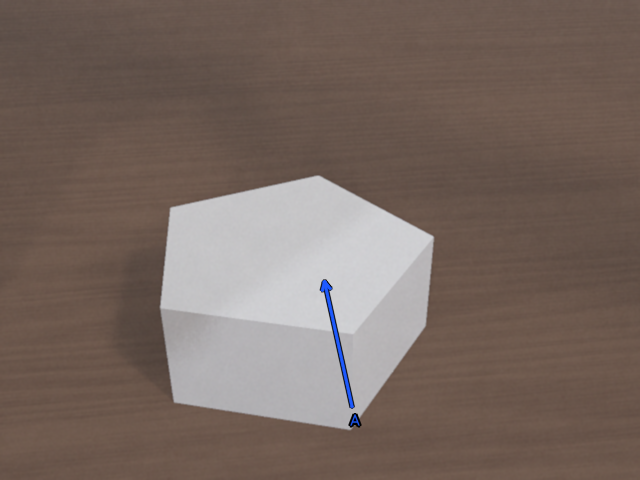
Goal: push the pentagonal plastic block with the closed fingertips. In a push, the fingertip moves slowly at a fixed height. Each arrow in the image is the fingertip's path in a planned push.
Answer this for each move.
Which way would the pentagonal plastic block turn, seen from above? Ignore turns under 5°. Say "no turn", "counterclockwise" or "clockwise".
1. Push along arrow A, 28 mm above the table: counterclockwise
